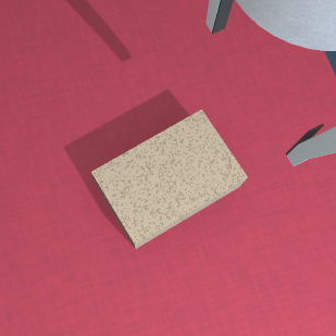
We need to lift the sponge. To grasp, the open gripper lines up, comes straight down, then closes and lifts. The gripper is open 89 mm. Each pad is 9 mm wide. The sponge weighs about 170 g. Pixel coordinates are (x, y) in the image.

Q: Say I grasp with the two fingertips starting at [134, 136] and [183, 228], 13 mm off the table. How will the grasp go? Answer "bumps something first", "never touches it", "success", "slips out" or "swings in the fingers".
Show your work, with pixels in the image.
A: Way in: clear.
The fingers overlap it by 17 mm from their tips.
Width at the pads: 69 mm
Once gripped, the pads press on it head-on.
Weight: about 170 g
Center of mass: [168, 179], 7 mm horizontally from the middle of where it's gripped
The pads can hold that.
Answer: success
